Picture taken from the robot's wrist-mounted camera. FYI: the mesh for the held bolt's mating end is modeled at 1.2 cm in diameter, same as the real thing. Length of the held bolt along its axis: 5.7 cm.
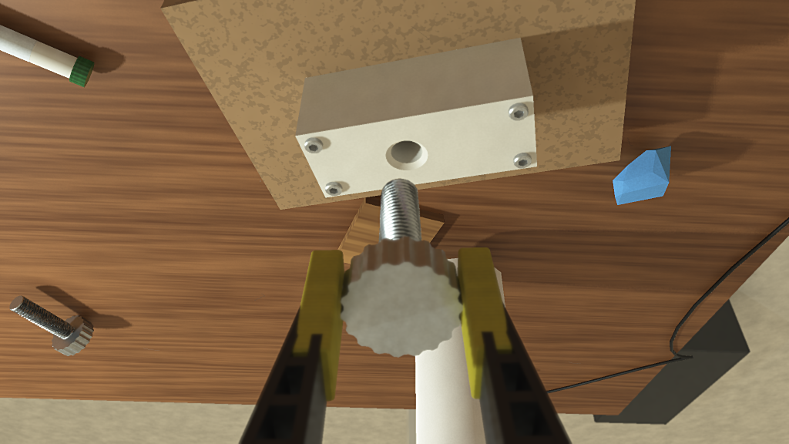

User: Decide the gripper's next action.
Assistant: Swing the held bolt's rear end 19.7° further from the camera, pivoting on its tip. Shift the held bolt 2.5 mm to the right and 22.3 mm further from the camera. Then push it straight in.
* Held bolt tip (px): (399, 194)
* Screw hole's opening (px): (406, 155)
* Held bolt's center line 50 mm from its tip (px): (401, 293)
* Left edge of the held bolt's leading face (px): (381, 194)
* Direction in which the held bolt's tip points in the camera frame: [0.00, -0.52, 0.85]
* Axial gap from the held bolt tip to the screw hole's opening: 39.4 mm
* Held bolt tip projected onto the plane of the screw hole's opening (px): (400, 111)
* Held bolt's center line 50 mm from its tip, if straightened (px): (398, 337)
